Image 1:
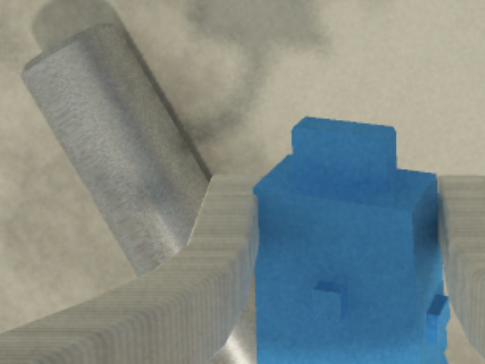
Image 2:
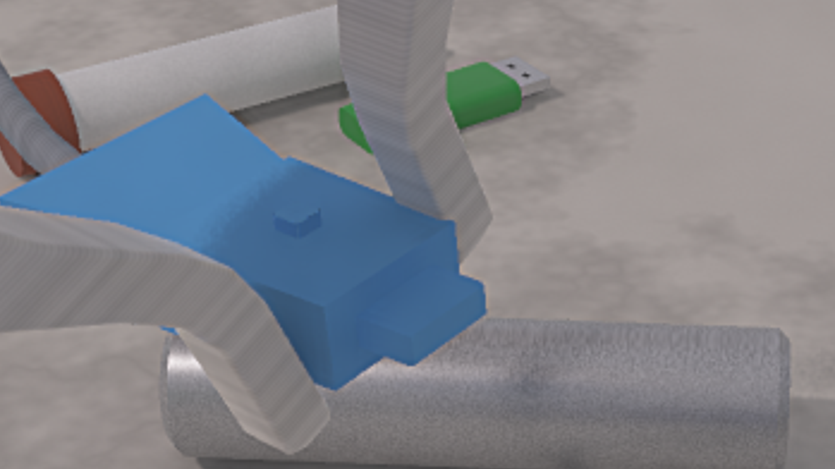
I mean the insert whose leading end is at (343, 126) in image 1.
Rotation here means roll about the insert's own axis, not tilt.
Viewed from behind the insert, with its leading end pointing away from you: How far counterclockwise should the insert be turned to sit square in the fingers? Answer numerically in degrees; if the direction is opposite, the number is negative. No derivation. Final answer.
-22
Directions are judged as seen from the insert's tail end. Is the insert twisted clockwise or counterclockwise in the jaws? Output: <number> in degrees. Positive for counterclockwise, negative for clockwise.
22
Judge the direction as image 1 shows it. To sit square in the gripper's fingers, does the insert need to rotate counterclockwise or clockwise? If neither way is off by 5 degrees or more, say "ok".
counterclockwise
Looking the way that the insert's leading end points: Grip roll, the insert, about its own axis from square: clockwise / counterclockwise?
counterclockwise
